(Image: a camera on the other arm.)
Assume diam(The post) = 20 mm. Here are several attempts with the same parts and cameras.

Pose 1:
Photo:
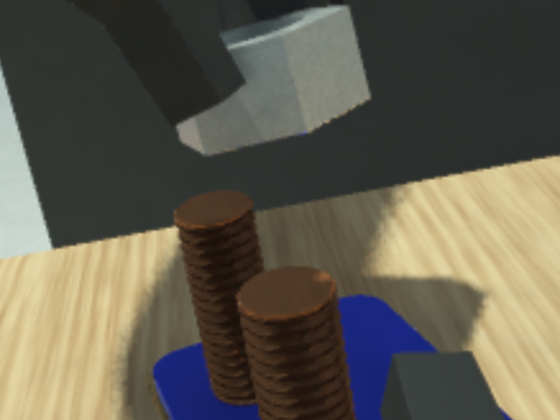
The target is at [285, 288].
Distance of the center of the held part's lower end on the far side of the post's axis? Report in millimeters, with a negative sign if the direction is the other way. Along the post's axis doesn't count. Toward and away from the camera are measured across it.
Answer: 7
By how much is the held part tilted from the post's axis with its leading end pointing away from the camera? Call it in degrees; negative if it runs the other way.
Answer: -7.2
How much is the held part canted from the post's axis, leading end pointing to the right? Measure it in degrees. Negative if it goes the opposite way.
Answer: 5.5
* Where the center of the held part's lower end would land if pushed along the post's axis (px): [297, 270]
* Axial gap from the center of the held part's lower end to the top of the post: 32 mm

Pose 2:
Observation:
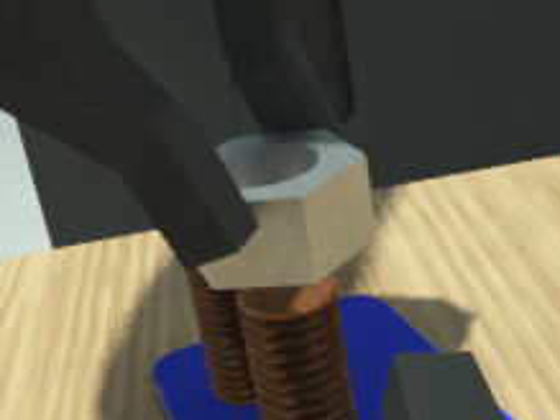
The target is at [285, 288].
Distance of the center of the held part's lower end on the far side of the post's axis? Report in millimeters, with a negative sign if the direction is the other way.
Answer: 0
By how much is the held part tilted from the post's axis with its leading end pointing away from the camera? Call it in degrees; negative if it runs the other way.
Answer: 0.0
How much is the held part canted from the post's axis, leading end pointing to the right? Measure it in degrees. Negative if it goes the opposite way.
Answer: 0.0
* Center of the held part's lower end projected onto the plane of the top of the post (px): [285, 288]
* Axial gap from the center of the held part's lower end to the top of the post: 9 mm

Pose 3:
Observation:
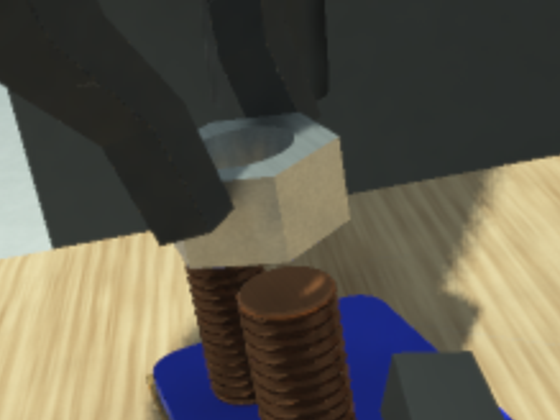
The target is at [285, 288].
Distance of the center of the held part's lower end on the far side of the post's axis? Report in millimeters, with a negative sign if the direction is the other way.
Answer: 4
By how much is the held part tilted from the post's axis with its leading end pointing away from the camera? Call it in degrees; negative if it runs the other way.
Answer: 0.0
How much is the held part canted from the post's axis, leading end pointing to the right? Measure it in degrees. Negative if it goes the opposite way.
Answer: 0.0
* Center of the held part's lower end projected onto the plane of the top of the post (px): [264, 280]
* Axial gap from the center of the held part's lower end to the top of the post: 12 mm

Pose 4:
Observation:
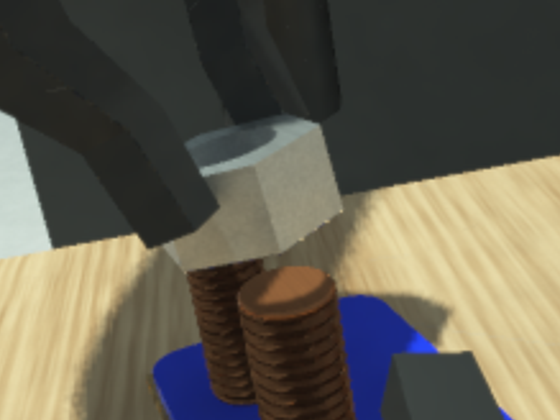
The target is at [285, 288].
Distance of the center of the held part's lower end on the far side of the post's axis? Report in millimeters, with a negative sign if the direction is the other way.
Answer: 3
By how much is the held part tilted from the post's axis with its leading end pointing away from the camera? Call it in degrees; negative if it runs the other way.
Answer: -6.0
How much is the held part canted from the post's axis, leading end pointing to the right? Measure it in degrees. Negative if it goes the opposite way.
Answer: 6.5
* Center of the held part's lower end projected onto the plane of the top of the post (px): [260, 286]
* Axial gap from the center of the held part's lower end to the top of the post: 13 mm

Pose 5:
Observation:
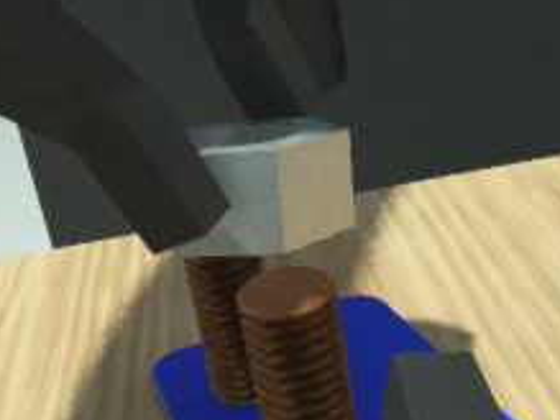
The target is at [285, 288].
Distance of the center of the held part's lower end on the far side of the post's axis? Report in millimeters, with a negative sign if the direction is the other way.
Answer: -10
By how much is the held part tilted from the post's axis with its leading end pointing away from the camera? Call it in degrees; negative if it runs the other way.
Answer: -9.7
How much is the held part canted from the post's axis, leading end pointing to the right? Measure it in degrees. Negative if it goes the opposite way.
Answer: -5.0
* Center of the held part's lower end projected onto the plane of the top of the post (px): [265, 318]
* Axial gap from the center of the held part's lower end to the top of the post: 19 mm

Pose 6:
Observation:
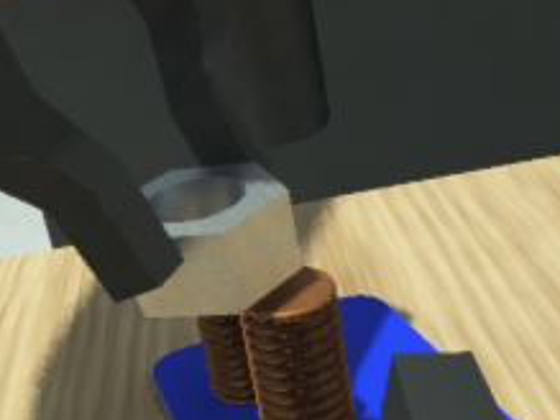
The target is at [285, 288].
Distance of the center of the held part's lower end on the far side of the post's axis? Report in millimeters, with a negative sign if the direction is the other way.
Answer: 6
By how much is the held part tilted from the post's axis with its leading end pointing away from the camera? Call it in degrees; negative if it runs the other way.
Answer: 0.3
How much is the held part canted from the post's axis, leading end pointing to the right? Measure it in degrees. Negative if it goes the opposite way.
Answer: 0.7
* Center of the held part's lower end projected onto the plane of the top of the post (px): [213, 287]
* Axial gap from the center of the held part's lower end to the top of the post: 3 mm

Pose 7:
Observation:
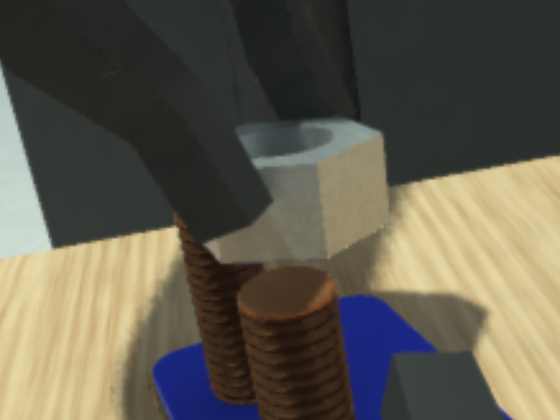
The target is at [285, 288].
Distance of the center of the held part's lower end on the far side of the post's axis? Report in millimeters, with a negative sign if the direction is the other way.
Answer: -2
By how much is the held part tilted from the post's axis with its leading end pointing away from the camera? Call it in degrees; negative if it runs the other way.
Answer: -5.7
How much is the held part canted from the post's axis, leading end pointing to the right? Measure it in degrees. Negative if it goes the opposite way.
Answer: -2.5
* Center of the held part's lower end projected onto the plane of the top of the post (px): [298, 292]
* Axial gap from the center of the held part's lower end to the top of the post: 14 mm

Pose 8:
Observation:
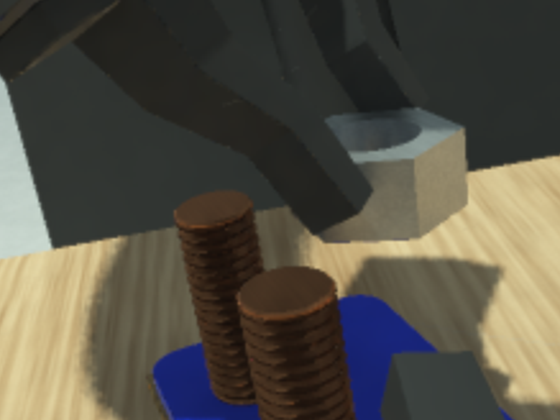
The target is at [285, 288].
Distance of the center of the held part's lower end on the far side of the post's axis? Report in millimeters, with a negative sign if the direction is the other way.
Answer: 24
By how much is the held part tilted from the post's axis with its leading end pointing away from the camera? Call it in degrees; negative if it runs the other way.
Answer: -1.9
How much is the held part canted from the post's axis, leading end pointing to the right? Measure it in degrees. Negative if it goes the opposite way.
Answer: -1.6
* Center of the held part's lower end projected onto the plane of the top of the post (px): [378, 221]
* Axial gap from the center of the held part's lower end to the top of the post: 3 mm
